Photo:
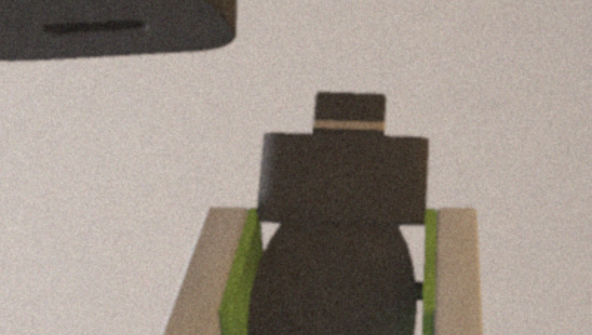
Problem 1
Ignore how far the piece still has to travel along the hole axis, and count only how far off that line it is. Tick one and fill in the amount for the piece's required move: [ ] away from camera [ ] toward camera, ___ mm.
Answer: Toward camera, 15.1 mm
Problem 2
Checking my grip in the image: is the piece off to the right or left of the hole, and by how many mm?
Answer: Right, 29.9 mm
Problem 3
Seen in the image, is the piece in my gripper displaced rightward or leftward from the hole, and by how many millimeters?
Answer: Rightward, 29.9 mm
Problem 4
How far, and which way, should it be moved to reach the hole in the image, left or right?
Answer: 29.9 mm left
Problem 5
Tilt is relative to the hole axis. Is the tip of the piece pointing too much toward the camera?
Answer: Yes
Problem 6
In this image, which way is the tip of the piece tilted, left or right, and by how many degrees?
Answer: Right, 4 degrees
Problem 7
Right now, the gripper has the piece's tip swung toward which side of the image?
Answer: Right
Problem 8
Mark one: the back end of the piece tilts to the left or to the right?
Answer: left
